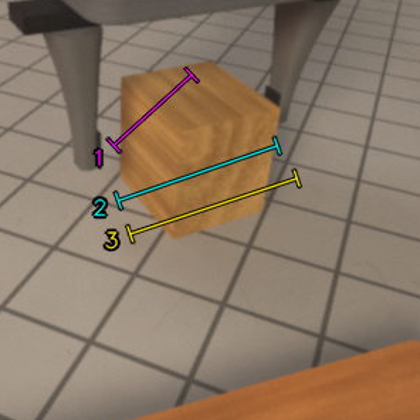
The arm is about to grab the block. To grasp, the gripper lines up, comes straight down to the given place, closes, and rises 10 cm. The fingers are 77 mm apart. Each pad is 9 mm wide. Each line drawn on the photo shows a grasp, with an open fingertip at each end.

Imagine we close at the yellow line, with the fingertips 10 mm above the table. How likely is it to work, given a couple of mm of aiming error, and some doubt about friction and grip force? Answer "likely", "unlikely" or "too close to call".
likely
